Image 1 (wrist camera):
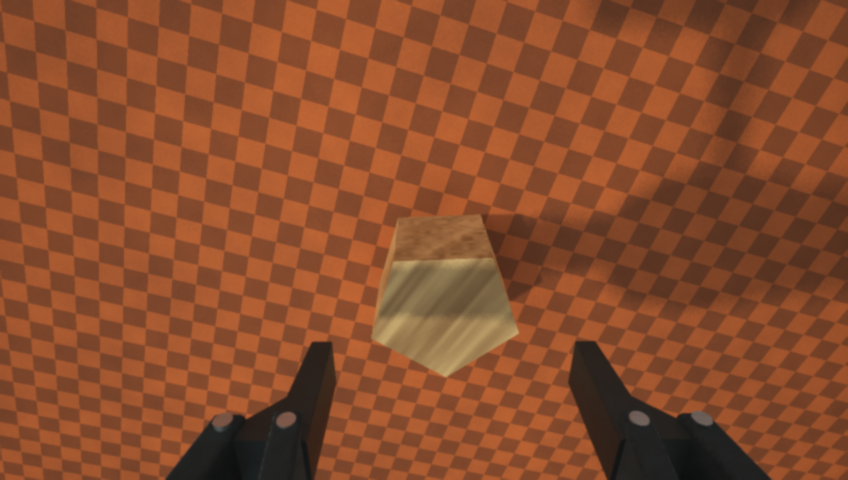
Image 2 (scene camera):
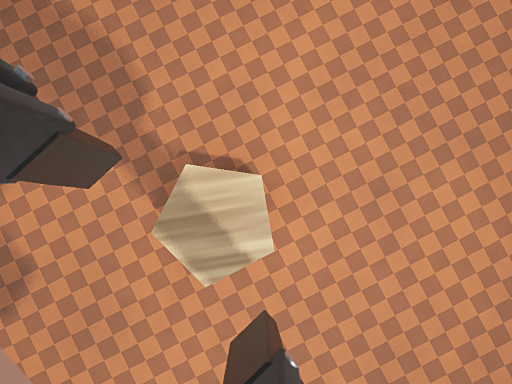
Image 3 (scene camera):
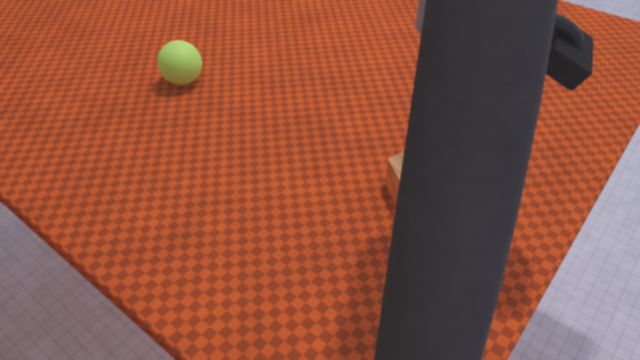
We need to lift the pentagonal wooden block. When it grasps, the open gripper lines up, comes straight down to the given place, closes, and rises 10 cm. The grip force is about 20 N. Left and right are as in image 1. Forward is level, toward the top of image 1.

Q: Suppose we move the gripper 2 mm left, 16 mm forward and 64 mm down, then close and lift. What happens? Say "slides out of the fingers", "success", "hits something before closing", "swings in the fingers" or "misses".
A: success
